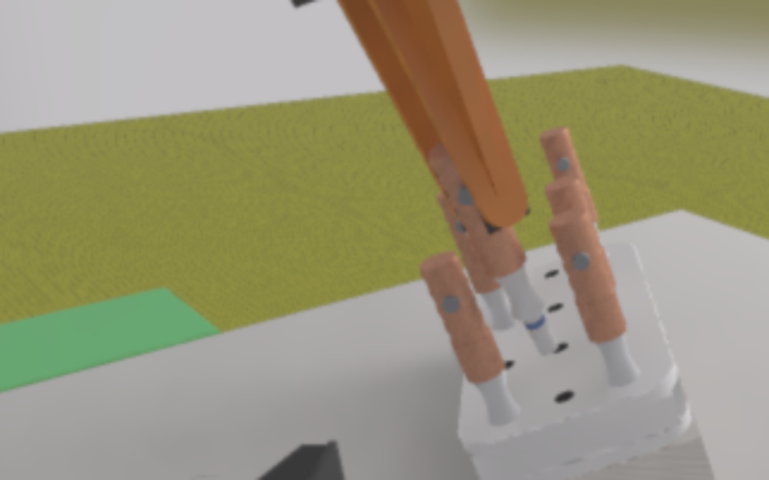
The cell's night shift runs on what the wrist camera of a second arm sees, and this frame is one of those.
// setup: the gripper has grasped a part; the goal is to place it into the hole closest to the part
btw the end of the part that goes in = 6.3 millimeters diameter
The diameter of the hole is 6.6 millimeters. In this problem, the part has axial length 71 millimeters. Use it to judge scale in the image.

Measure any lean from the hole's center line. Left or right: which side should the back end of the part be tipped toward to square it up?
Right
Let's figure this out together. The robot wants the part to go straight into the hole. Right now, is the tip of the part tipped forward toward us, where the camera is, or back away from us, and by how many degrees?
Back away from us, 9 degrees.
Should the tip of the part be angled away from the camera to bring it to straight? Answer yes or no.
no
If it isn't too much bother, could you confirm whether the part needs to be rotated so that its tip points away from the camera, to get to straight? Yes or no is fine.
No
